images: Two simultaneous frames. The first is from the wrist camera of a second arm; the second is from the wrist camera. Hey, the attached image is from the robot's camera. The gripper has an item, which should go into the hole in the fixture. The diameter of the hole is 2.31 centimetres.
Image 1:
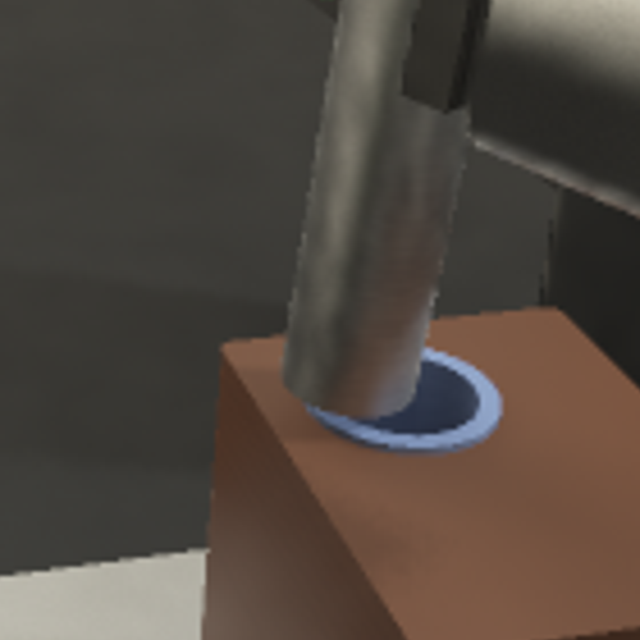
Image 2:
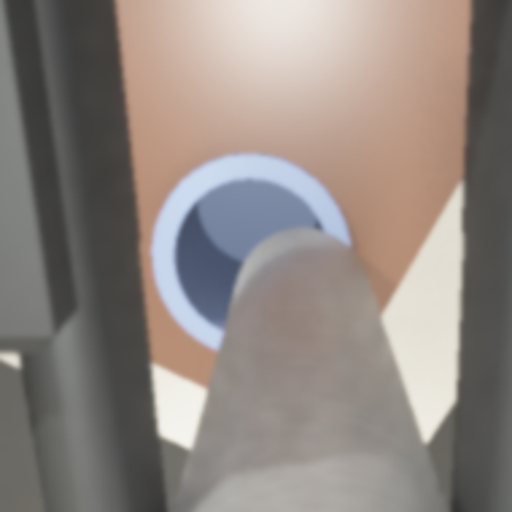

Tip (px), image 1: (347, 379)
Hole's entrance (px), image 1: (400, 392)
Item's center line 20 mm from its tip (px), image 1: (369, 262)
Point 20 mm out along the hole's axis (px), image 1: (416, 275)
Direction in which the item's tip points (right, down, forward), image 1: [-0.06, 0.86, 0.51]
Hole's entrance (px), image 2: (252, 261)
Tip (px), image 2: (303, 298)
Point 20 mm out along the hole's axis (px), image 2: (248, 299)
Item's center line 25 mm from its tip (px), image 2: (304, 341)
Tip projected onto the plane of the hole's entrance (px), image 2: (302, 292)
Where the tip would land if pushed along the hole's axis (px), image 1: (345, 397)
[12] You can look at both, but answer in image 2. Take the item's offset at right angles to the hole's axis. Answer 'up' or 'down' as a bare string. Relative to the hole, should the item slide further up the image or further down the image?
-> up
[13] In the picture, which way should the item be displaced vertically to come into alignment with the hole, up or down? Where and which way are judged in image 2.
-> Up
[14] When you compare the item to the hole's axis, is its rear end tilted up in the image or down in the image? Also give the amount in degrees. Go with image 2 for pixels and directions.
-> 4° up
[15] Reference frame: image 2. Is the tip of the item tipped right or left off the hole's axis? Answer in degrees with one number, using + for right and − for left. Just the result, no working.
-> 1
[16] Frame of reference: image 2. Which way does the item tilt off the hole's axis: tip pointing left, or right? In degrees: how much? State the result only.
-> 1° right
